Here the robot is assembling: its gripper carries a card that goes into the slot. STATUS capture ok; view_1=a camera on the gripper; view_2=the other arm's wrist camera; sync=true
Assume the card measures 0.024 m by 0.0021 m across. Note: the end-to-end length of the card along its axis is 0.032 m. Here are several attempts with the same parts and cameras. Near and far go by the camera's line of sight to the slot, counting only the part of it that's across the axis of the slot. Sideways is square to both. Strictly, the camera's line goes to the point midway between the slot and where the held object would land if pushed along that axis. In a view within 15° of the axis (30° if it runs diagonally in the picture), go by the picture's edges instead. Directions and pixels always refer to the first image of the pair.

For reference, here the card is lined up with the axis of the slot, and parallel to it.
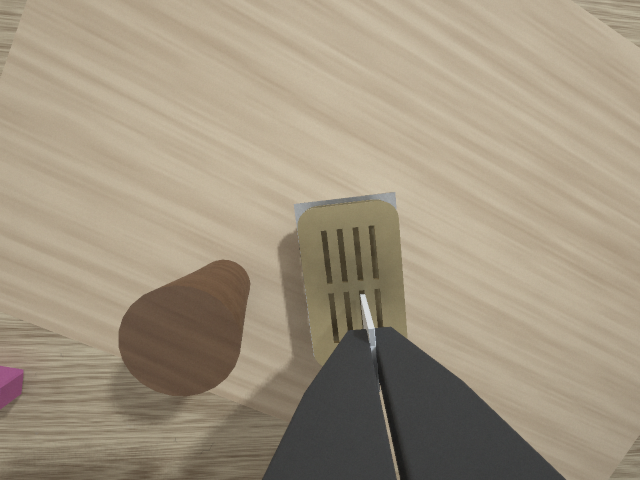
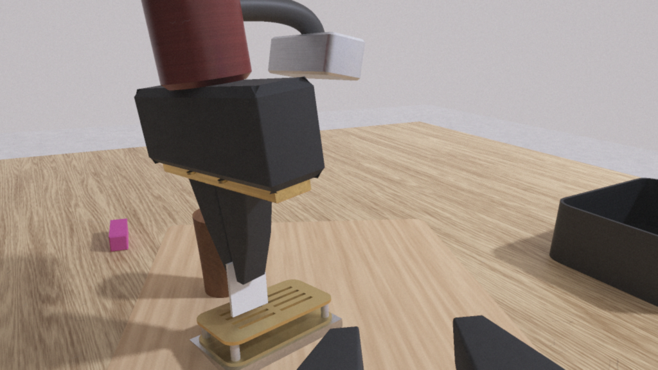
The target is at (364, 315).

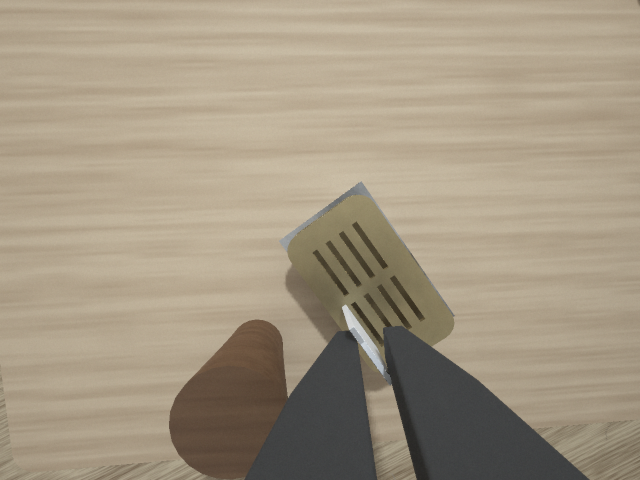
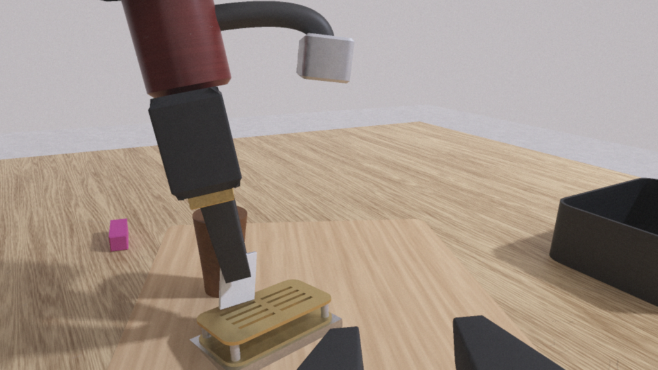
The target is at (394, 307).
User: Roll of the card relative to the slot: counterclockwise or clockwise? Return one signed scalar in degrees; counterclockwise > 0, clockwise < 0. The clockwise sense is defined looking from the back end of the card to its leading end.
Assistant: 0
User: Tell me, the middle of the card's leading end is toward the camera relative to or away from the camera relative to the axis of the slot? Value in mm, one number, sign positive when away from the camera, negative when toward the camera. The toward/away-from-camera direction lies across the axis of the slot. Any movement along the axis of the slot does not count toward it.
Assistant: 2.9
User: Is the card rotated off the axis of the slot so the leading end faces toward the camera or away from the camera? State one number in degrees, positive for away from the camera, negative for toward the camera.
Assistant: 6
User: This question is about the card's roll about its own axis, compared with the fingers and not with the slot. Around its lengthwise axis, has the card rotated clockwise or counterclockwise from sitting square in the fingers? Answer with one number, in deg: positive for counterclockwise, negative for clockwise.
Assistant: 30

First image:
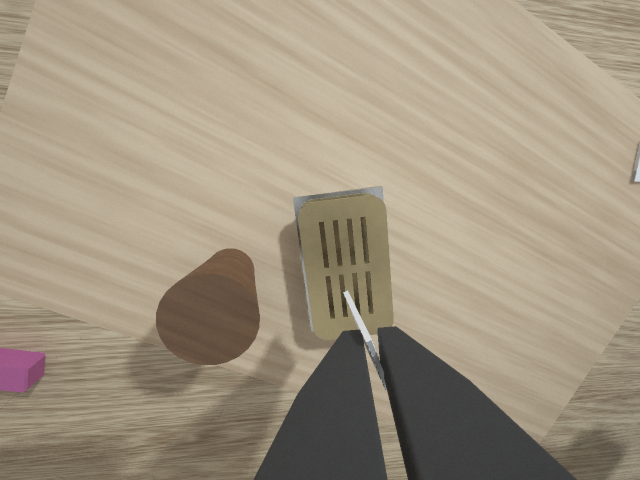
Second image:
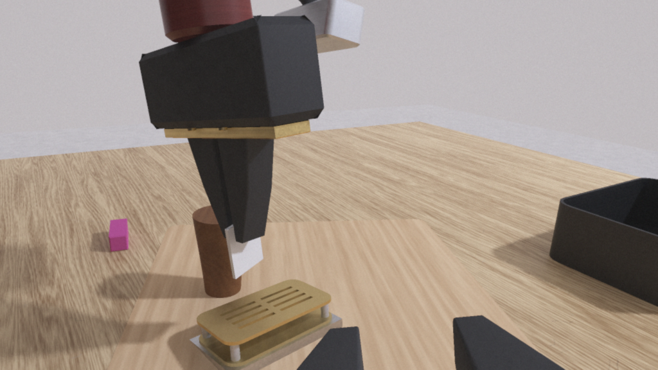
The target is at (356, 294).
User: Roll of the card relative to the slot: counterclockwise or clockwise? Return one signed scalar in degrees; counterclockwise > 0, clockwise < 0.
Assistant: 15
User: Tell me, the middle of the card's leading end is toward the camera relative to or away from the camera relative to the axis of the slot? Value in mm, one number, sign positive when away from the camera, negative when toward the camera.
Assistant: -5.0
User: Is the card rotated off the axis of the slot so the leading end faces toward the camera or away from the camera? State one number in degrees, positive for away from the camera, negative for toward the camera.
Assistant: -9
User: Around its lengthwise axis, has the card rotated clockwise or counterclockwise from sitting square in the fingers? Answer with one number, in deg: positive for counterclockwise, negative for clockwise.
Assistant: 13

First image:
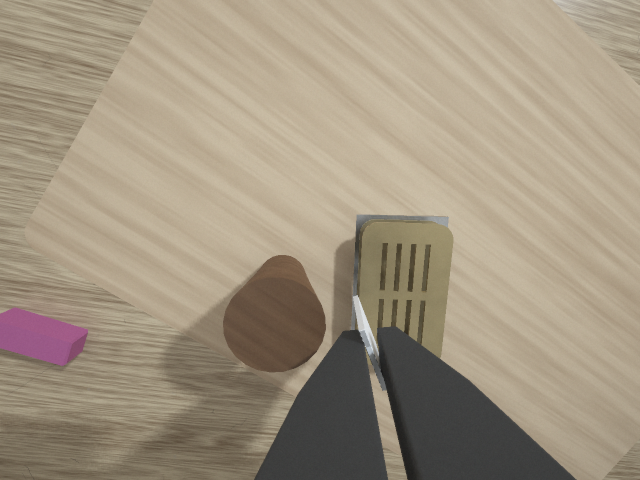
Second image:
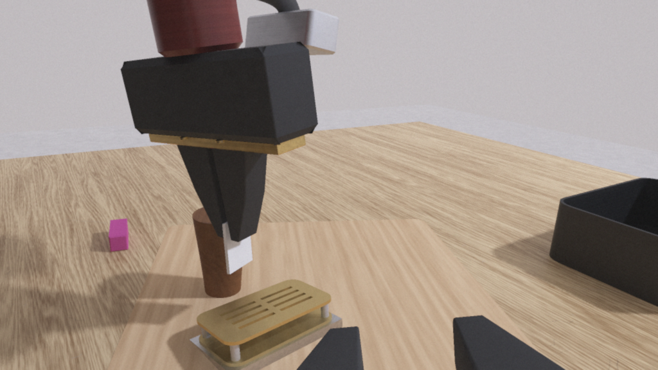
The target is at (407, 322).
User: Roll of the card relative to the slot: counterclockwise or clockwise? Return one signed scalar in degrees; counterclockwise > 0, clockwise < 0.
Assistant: 23
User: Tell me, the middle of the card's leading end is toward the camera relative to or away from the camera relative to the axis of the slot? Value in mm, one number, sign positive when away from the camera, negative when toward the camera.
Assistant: -19.0
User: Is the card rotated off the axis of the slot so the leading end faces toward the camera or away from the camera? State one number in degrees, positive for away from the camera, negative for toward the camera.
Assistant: 0
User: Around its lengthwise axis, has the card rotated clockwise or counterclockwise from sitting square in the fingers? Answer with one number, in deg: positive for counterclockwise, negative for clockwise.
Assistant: 14
